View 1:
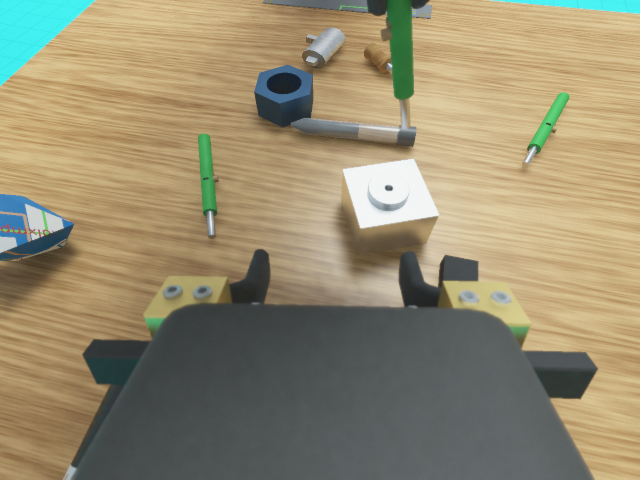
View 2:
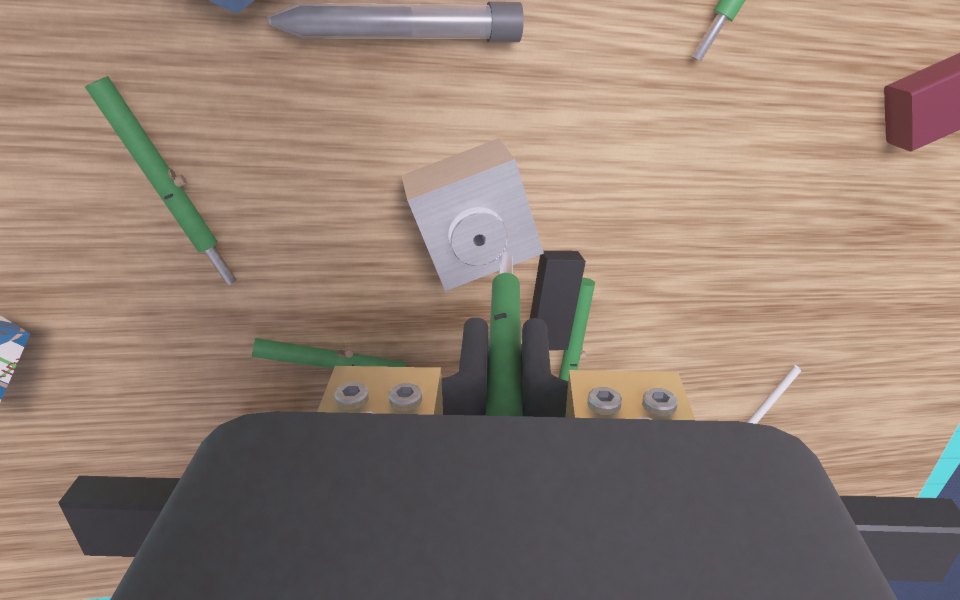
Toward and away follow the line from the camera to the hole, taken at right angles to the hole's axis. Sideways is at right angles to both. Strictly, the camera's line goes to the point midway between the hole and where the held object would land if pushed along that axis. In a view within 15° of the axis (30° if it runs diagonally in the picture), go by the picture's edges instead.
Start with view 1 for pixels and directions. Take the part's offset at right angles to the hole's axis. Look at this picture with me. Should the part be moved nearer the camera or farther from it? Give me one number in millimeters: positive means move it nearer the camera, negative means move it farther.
+7.3 mm
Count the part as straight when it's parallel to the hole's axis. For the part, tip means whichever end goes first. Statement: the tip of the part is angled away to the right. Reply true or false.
true
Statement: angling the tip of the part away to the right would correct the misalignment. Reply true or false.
false
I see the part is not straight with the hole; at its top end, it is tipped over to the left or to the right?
It is tipped to the left.
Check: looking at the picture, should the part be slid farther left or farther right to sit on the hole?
Farther left
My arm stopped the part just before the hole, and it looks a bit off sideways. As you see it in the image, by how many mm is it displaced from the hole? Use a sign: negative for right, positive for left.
-0.9 mm
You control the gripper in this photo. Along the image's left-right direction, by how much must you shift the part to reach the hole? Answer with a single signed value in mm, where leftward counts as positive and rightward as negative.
+0.9 mm
